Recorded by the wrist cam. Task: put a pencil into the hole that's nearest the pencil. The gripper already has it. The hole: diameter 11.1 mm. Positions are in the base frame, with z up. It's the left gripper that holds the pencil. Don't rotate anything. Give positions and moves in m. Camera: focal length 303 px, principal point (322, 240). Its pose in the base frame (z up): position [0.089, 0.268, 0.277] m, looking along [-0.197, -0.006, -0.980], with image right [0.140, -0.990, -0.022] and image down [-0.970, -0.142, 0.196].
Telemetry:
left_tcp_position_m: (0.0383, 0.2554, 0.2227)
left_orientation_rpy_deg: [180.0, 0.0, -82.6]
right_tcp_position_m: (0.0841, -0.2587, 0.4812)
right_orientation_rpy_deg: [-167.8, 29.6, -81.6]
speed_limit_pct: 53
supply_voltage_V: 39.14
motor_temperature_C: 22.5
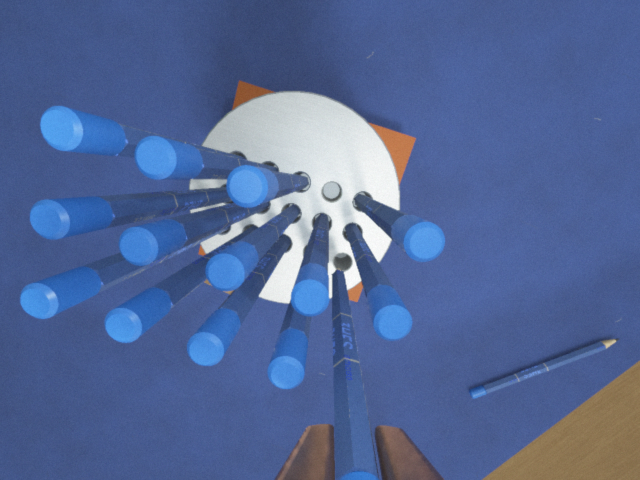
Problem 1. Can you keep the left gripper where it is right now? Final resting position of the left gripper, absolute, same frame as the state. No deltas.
(0.0383, 0.2554, 0.2227)
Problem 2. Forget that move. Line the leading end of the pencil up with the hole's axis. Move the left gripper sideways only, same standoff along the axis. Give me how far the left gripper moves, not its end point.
(0.0042, -0.0025, 0.0000)
